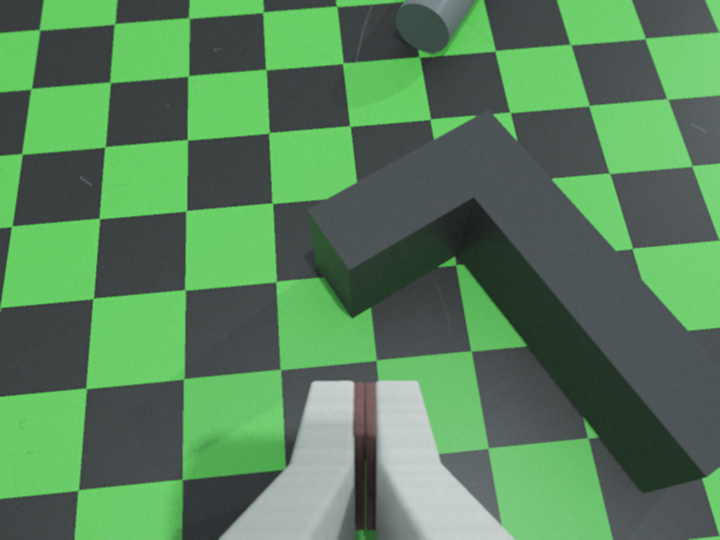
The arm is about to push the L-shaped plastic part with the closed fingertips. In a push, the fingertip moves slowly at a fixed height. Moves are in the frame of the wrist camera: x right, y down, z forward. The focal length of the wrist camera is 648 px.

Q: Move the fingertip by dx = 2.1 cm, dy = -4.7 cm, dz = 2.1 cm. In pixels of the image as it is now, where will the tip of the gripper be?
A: [455, 206]

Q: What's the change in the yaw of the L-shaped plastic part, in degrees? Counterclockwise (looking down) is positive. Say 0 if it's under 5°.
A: -22
